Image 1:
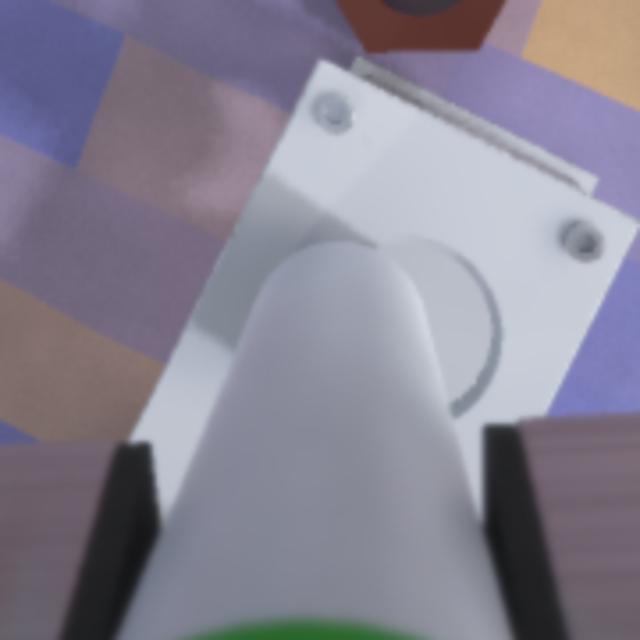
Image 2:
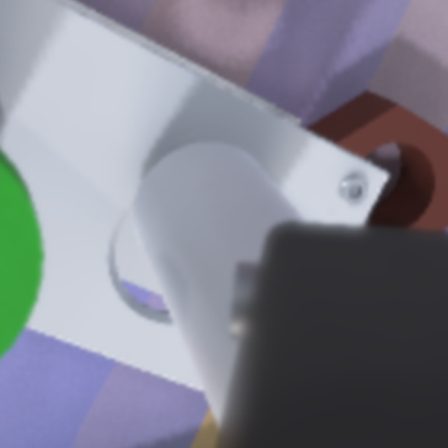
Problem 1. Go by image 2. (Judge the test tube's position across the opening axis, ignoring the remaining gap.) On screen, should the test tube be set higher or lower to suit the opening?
lower
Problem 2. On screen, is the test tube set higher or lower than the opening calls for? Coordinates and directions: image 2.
higher
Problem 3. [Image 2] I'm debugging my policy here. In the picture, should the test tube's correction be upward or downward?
Downward
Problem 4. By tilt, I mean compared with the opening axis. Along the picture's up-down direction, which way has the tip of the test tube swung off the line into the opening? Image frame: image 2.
Upward
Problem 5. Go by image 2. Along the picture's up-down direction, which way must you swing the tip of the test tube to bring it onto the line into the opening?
Downward
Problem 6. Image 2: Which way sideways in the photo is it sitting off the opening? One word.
right
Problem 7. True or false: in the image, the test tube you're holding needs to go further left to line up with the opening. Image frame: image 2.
True
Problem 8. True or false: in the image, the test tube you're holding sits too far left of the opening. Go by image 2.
False
